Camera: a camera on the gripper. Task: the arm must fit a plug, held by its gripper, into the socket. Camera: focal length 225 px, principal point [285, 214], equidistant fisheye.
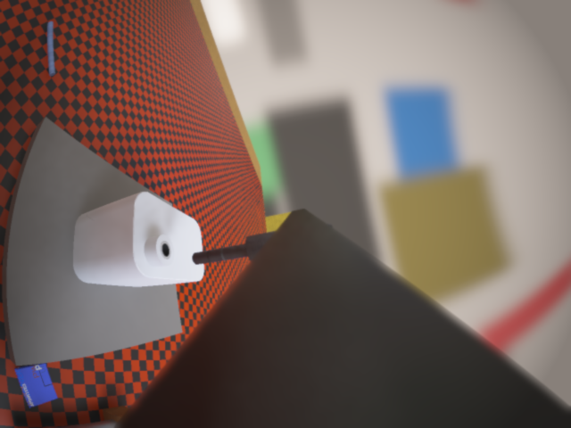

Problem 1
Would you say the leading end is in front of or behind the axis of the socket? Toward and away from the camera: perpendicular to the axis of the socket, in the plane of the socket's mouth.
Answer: behind

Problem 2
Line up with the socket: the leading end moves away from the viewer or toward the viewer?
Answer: toward

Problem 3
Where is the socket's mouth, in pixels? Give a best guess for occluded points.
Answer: [165, 250]

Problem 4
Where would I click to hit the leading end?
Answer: [194, 258]

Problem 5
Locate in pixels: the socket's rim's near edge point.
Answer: [161, 250]

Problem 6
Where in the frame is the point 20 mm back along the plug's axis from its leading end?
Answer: [230, 253]

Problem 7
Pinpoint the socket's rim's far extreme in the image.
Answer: [169, 249]

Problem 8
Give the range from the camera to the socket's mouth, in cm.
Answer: 11.9 cm

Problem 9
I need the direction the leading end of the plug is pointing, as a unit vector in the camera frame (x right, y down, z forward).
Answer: [-0.98, 0.20, 0.06]

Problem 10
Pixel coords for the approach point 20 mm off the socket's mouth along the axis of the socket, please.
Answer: [199, 244]

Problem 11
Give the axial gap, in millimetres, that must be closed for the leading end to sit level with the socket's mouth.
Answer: 12.9 mm

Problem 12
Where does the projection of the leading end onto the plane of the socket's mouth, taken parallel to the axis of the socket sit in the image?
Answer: [173, 262]
